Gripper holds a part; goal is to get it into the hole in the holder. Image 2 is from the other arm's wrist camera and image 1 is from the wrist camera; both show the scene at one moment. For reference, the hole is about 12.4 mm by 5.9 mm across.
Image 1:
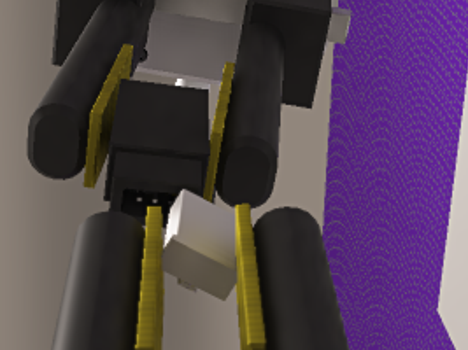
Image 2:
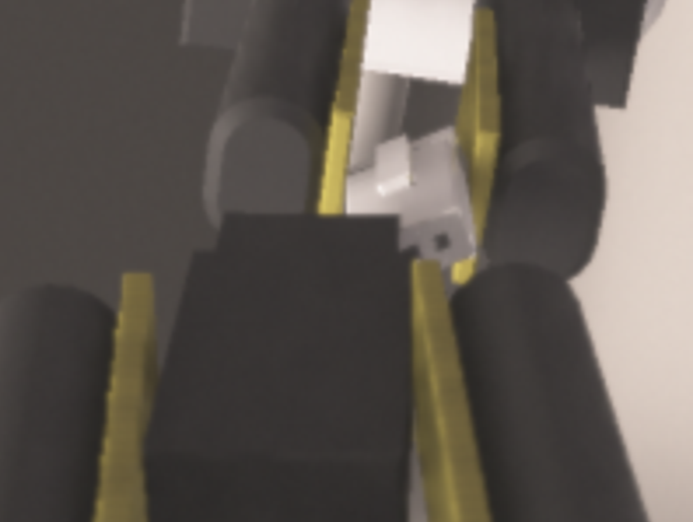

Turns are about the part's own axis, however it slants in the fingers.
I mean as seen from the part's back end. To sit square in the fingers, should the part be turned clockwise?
No
